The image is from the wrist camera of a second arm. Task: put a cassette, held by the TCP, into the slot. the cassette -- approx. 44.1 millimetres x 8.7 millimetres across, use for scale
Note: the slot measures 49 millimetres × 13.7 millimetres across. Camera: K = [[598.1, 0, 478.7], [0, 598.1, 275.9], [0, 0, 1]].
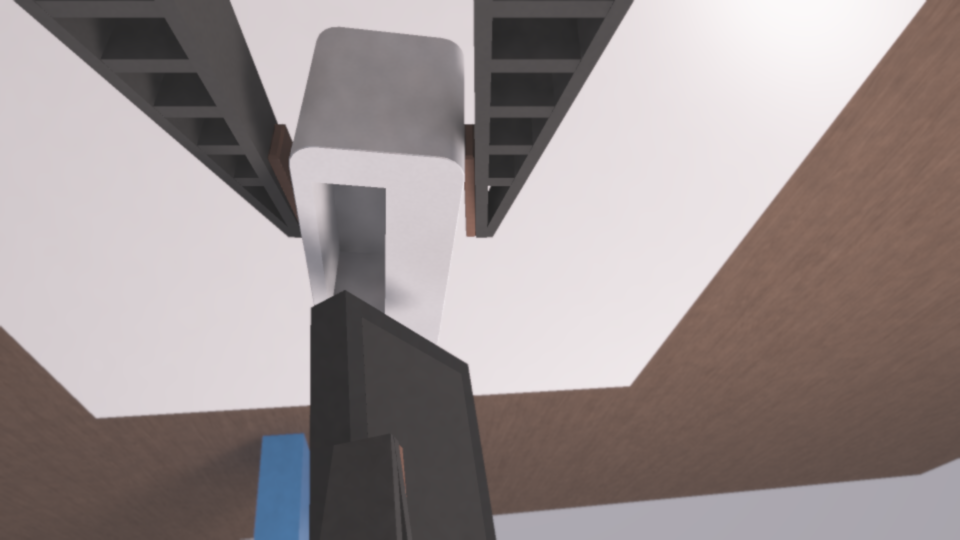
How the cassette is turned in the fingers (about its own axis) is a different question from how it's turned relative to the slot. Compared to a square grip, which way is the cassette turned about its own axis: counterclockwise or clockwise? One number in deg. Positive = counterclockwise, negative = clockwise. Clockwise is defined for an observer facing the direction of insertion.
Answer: 21.3

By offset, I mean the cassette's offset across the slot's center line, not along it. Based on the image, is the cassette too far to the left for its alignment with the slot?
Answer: No

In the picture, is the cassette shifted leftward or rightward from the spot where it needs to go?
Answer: It's shifted rightward.

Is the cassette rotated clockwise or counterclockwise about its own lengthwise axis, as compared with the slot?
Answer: Counterclockwise

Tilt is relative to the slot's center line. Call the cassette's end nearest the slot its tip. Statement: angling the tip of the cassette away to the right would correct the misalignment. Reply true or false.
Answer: true

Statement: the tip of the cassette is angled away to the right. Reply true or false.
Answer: false

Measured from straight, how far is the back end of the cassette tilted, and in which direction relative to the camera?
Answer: 1.8°, toward the camera

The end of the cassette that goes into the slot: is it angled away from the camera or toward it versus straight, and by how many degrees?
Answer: Away from the camera, 1.8°

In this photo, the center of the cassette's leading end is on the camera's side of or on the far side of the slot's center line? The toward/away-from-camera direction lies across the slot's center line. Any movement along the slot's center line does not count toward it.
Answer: Far side

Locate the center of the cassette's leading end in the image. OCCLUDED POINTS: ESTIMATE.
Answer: [398, 335]

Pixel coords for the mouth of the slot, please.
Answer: [354, 261]

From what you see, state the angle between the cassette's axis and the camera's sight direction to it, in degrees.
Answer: 60.3

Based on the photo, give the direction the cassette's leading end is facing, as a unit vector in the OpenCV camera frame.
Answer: [-0.15, -0.81, 0.56]

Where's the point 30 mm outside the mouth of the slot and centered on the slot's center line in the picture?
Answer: [337, 389]

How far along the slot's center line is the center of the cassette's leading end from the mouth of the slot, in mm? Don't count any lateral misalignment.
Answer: 13.8 mm

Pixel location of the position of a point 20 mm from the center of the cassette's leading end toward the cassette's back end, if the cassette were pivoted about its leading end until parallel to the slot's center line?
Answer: [392, 424]

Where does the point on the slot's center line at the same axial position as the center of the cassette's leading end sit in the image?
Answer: [347, 316]

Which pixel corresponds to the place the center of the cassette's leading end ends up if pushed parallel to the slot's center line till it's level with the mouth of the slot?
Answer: [401, 282]
